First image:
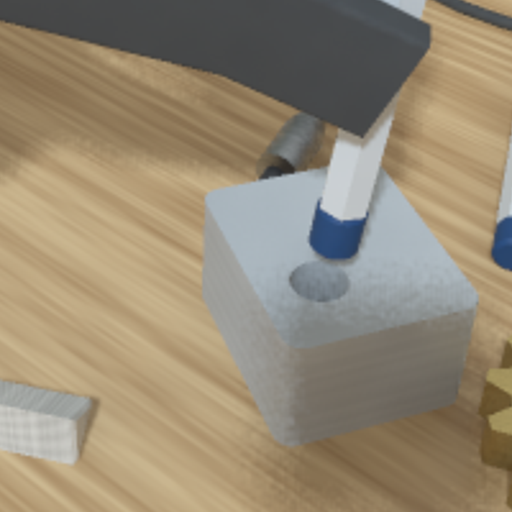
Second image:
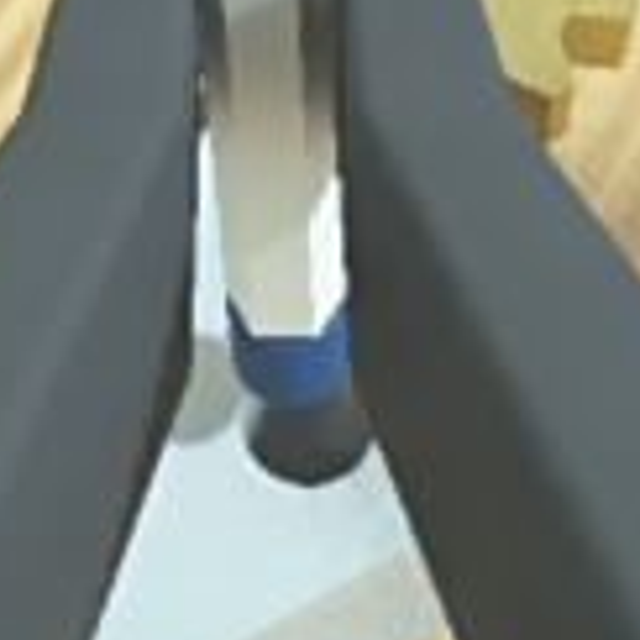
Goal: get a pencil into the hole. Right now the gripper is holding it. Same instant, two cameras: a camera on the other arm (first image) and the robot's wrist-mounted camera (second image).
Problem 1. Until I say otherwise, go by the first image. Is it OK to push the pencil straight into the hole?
Not yet. Swing the pencil's top 6° left, pivoting on its leading end. Shift the pencil 2 mm left and 1 mm to the near side. Then slide it straight in.
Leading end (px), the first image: (332, 246)
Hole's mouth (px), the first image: (319, 281)
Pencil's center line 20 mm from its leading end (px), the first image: (354, 163)
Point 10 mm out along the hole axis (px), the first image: (323, 242)
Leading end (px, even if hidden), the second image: (290, 356)
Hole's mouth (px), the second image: (308, 416)
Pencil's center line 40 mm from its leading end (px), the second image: (269, 54)
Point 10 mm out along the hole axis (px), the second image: (307, 366)
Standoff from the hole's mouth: 8 mm
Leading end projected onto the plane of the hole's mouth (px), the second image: (291, 396)
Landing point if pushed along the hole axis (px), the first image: (328, 277)
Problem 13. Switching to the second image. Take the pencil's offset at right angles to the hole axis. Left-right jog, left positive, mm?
-1 mm
